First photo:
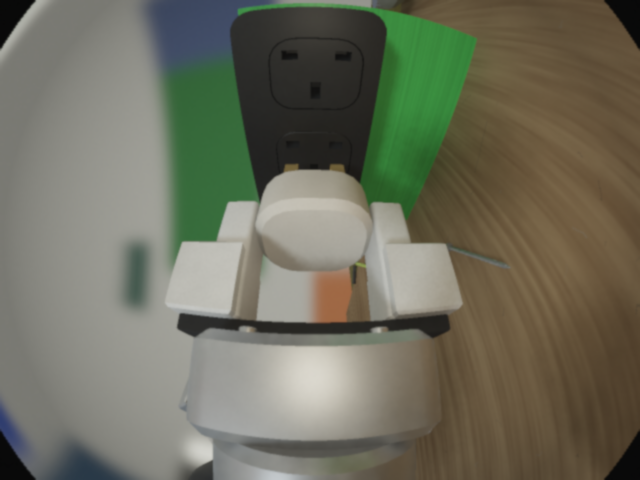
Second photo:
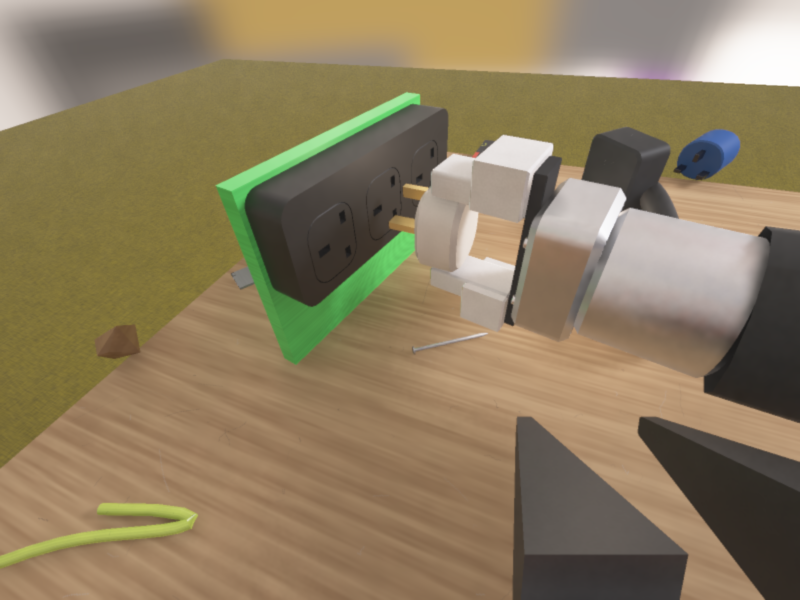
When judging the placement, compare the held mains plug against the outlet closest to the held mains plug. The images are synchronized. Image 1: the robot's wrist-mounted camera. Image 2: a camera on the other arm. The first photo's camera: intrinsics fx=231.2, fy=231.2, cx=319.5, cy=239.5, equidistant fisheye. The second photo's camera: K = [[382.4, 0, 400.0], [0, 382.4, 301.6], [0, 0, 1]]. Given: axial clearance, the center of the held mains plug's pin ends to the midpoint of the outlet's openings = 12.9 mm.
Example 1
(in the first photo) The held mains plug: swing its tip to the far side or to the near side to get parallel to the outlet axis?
near side
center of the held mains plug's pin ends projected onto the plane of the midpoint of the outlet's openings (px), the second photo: x=379, y=209
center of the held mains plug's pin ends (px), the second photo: x=397, y=215
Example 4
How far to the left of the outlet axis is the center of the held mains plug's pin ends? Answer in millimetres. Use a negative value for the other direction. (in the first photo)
-0.3
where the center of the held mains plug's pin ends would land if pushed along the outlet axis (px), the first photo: x=314, y=167
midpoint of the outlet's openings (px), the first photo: x=313, y=159
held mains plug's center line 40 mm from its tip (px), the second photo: x=463, y=229
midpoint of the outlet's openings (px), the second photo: x=385, y=204
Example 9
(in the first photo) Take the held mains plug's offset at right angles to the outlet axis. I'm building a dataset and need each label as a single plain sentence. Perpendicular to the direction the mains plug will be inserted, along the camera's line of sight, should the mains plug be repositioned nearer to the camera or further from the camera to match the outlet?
It should be repositioned nearer to the camera.
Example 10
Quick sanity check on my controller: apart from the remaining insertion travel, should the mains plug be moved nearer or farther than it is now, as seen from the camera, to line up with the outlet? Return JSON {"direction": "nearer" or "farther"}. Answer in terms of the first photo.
{"direction": "nearer"}
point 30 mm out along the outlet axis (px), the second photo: x=428, y=217
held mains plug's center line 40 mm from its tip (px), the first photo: x=314, y=240
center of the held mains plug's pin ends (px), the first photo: x=314, y=182
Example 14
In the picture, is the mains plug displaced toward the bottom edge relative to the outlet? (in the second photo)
Yes
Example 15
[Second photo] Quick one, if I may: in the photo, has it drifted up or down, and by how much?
Down, 3.6 mm
